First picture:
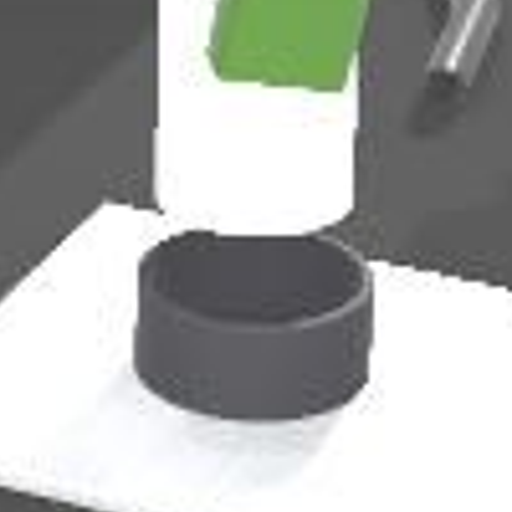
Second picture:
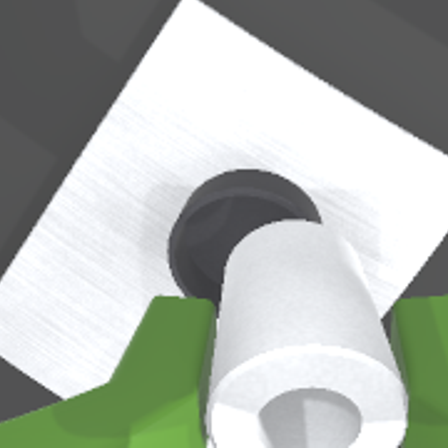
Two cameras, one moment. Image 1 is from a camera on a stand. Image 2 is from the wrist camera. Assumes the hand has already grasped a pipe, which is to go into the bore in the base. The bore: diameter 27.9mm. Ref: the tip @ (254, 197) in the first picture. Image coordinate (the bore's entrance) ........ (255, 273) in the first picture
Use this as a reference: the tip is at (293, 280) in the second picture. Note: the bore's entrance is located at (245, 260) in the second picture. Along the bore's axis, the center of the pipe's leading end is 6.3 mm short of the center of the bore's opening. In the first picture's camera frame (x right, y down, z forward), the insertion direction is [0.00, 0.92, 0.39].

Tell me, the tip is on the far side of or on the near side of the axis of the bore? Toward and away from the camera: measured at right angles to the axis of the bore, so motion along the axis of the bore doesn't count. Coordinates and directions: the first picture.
far side

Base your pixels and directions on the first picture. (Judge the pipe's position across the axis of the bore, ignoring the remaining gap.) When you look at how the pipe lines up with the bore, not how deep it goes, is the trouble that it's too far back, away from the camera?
Yes

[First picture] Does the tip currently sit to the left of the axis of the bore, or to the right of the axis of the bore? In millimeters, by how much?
left, 0.6 mm

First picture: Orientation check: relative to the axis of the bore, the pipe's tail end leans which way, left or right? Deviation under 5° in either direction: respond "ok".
ok

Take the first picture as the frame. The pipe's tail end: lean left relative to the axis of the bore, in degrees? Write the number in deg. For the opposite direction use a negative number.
1

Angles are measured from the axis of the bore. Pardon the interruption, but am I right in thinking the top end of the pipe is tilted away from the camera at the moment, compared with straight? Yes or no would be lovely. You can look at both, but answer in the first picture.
Yes

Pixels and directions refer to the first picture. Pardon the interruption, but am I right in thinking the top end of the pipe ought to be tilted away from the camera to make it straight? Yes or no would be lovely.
No
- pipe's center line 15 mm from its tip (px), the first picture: (256, 90)
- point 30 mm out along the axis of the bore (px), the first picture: (264, 61)
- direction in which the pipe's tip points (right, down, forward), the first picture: [0.01, 0.94, 0.34]
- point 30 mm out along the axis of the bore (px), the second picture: (229, 335)
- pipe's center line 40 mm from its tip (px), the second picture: (306, 402)
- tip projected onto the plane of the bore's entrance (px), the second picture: (294, 266)
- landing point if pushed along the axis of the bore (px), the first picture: (252, 241)

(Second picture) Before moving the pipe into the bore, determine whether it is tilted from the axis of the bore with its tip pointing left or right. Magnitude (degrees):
left, 3°

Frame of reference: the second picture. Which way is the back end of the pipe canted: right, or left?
It's canted right.
